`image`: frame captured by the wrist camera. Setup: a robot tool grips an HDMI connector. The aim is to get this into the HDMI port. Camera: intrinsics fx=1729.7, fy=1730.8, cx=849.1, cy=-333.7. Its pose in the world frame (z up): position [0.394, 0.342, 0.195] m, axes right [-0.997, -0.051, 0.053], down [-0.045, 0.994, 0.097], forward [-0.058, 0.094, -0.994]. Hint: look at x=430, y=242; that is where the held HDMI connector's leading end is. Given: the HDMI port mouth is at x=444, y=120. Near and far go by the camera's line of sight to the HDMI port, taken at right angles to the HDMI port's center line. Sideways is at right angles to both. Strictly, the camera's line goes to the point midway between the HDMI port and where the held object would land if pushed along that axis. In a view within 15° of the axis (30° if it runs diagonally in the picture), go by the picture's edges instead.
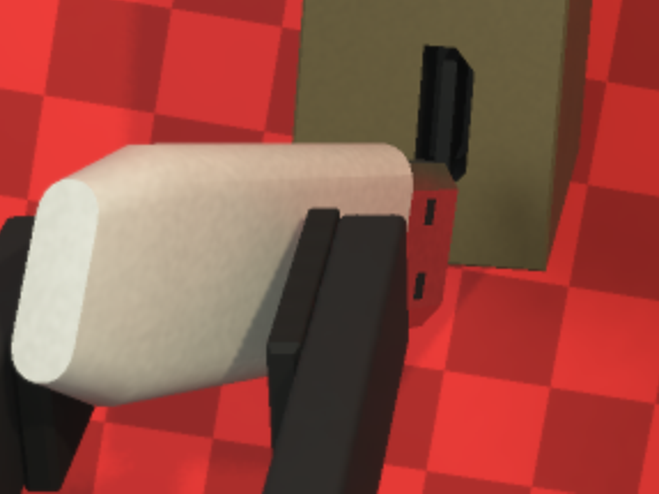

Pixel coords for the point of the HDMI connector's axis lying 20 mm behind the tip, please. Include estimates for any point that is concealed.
x=288, y=256
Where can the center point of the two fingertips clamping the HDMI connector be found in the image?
x=216, y=272
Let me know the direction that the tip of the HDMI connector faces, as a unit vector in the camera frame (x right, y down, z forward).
[0.34, 0.25, 0.91]
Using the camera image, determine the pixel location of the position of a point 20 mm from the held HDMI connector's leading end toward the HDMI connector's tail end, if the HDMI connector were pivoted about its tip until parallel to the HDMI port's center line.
x=382, y=352
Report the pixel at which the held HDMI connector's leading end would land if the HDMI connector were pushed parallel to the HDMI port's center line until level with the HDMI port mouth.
x=452, y=191
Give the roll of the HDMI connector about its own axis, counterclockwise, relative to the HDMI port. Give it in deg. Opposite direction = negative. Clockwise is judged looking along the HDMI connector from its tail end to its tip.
+3
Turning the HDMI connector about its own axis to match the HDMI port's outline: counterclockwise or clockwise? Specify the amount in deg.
3 degrees clockwise
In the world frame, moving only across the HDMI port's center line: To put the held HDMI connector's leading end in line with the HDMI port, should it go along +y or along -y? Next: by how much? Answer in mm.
7.1 mm -y
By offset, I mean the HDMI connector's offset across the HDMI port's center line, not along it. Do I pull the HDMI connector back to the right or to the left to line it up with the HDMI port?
left
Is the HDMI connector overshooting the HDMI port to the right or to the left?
right
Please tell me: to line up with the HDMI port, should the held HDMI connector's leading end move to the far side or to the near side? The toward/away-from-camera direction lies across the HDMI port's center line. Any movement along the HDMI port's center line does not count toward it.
near side
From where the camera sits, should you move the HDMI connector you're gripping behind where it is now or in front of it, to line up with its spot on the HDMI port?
In front
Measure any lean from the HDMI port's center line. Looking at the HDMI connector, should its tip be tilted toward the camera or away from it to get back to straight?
toward
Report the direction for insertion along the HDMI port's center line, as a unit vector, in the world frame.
[0.00, 0.00, -1.00]
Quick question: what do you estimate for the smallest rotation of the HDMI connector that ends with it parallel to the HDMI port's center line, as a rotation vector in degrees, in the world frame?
[-19, -24, 0]
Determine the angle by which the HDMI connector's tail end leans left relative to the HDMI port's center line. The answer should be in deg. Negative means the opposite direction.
+30
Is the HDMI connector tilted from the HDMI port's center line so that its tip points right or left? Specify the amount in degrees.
30 degrees right
